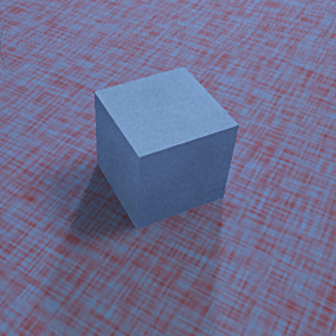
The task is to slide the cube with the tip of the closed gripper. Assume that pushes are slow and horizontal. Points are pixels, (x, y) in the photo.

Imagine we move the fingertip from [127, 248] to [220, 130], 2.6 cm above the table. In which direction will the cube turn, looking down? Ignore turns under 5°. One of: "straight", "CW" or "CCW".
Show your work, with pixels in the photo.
In the photo, it goes mostly up.
The center of mass is at [160, 146]. Projected to the push's height, it's at [162, 128].
The push's line passes right of the center of mass.
Pushing up, right of the center of mass, turns it counterclockwise.
Answer: CCW
